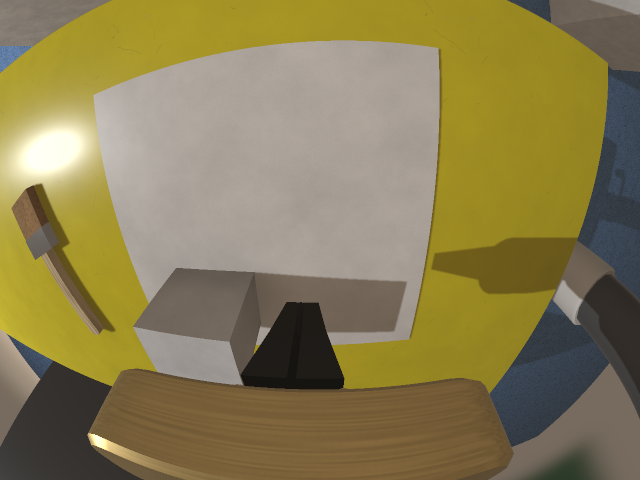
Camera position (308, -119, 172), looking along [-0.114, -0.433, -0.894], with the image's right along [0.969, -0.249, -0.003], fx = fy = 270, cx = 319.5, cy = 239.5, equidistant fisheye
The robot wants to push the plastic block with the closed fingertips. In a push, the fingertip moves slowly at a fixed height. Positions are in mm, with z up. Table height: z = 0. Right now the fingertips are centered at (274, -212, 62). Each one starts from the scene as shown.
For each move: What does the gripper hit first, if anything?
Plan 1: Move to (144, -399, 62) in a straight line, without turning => Nothing
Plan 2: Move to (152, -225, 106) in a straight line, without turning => Nothing
